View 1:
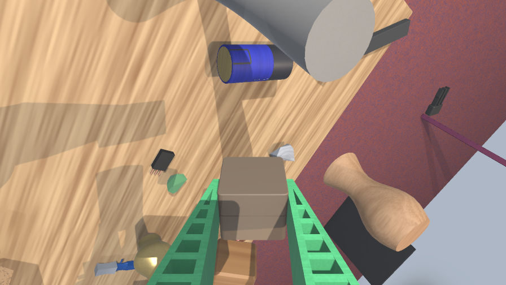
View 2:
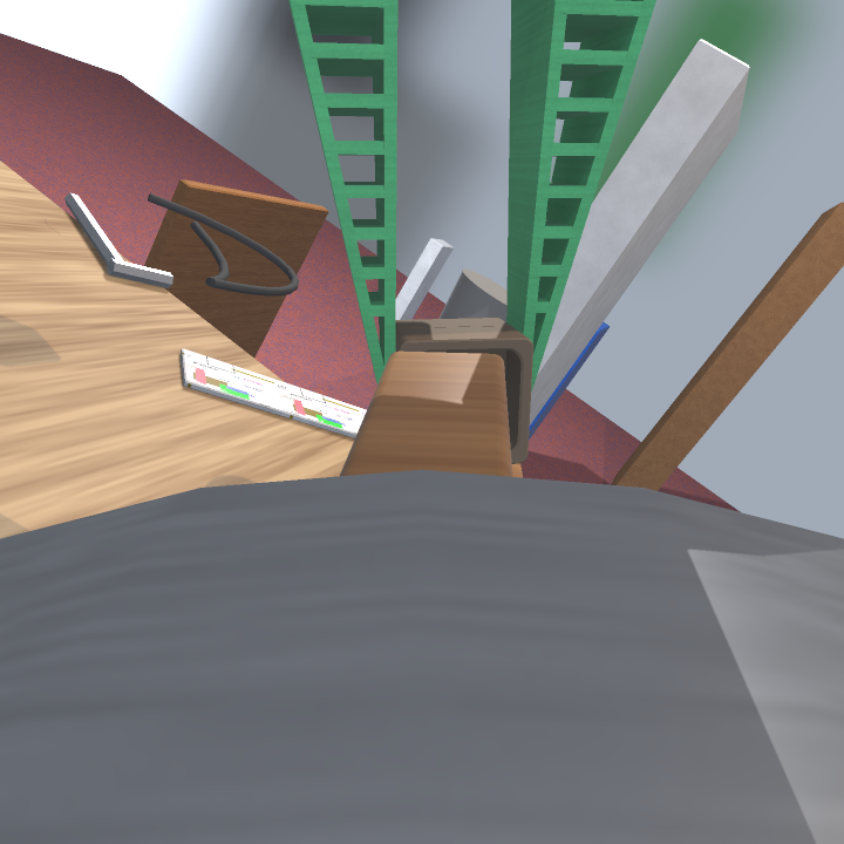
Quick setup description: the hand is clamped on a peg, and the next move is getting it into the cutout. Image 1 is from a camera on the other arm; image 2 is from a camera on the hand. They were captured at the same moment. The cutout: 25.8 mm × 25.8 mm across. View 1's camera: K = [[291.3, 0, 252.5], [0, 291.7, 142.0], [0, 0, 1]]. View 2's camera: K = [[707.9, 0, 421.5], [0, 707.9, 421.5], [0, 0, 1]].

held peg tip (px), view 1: (236, 256)
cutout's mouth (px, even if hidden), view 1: (253, 217)
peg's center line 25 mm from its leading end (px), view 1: (228, 282)
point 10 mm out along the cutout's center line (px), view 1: (253, 231)
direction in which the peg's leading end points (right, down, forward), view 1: [0.22, -0.81, -0.54]
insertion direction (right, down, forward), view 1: [0.00, -0.88, -0.48]
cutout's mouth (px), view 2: (466, 405)
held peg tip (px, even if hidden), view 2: (445, 404)
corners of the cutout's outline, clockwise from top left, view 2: (411, 352), (522, 349), (517, 453), (412, 459)
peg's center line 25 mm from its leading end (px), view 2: (437, 458)
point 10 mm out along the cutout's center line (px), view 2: (475, 418)
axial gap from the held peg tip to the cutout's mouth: 22 mm
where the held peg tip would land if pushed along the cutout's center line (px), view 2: (429, 377)
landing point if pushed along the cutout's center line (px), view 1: (235, 227)
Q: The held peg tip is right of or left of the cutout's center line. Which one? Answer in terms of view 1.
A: left
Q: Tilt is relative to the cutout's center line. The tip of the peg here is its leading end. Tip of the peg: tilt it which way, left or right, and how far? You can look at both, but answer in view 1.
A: 12° to the left
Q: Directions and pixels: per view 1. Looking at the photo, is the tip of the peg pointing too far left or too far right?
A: It's pointing too far right.
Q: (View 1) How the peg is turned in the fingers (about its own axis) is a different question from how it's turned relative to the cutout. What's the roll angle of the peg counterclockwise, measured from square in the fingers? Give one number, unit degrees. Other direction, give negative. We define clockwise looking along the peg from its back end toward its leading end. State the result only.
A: 0
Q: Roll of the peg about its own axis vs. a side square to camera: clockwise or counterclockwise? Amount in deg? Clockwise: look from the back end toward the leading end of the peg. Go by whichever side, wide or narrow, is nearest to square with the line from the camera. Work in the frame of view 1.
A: clockwise, 12°
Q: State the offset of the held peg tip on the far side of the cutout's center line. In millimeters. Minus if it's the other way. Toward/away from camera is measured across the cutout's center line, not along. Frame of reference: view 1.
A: -7
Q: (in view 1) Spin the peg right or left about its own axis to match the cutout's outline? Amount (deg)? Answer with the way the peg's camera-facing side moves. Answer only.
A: 0°
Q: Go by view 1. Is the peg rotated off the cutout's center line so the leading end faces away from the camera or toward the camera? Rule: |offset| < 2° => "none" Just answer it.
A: toward
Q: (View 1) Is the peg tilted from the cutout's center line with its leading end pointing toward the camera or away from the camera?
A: toward
